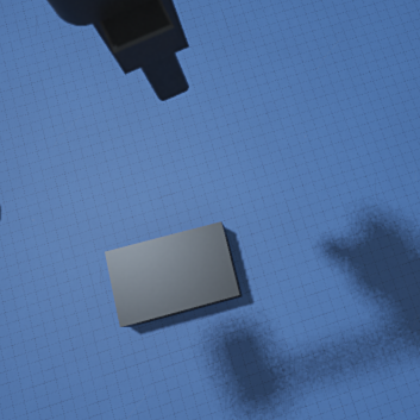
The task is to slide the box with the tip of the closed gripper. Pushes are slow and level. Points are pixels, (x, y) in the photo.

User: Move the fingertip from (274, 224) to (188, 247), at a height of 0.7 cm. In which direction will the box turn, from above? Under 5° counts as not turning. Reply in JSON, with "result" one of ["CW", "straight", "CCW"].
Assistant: {"result": "CCW"}
